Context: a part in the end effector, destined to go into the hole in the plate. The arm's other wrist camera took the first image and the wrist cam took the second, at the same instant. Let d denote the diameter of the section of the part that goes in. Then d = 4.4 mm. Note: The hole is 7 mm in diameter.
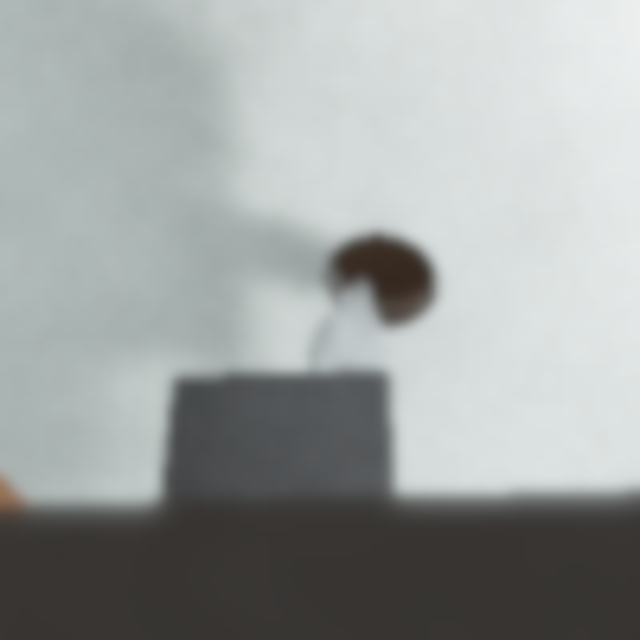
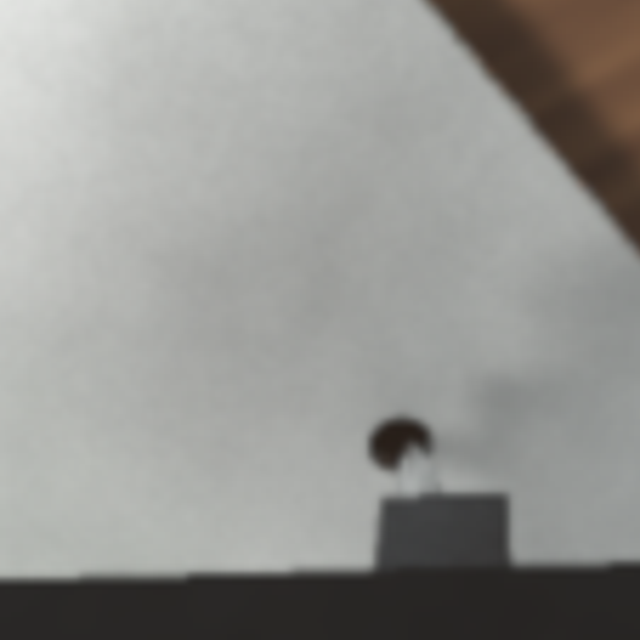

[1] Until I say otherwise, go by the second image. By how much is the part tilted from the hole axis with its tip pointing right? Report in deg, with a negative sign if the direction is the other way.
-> 0

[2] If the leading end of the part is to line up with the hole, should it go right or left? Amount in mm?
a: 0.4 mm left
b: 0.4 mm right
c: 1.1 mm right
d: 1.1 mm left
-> d

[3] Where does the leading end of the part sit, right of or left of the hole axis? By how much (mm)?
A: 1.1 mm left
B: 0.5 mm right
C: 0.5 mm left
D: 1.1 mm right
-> D
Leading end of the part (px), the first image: (362, 282)
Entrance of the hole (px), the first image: (381, 281)
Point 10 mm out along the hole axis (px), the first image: (361, 380)
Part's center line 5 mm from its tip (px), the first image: (351, 330)
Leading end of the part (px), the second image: (411, 444)
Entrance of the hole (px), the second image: (400, 445)
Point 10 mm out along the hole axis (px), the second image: (410, 502)
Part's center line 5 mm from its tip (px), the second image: (416, 472)
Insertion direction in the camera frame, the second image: [-0.13, -0.63, 0.76]
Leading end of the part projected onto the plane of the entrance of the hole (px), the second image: (411, 443)
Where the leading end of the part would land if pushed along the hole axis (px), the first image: (362, 281)
